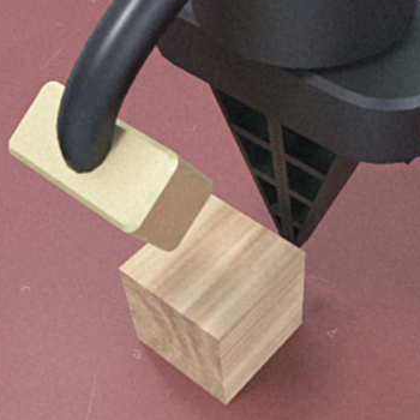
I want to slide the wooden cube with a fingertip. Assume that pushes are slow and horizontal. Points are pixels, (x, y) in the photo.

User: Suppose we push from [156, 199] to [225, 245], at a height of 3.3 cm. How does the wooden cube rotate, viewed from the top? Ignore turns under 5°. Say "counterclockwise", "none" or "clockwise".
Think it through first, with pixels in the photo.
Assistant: In the photo, it goes mostly right.
The center of mass is at [216, 297]. Projected to the push's height, it's at [215, 287].
The push's line passes above the center of mass.
Pushing right, above the center of mass, turns it clockwise.
Answer: clockwise
